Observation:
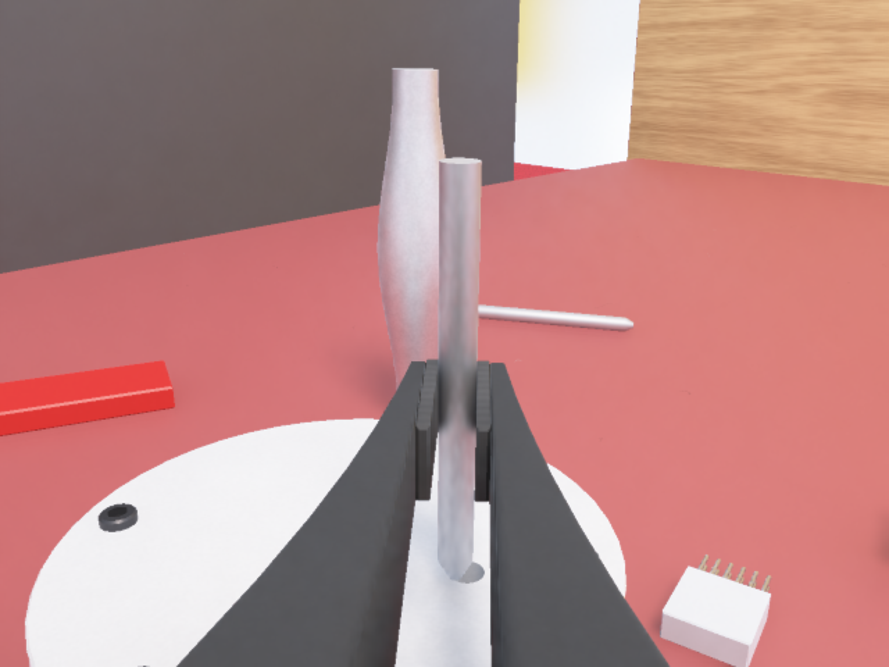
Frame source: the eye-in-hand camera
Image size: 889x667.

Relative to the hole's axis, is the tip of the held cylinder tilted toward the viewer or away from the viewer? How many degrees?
0°
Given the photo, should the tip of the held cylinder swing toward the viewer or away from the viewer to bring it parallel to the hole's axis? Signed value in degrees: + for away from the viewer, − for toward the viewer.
0
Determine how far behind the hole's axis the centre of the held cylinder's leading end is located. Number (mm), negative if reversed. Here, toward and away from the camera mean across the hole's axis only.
-3.7
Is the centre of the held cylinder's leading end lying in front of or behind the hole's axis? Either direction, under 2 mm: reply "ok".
in front
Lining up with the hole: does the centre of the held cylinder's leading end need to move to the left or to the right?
right
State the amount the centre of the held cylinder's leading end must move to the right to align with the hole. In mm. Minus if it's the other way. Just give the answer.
1.8
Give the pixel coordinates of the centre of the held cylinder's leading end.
(455, 576)
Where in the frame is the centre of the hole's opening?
(466, 571)
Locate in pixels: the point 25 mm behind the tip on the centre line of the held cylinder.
(456, 433)
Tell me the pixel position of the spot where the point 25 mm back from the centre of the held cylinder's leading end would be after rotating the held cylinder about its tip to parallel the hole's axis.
(456, 433)
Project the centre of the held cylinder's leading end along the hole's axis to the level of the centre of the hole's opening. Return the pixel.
(455, 586)
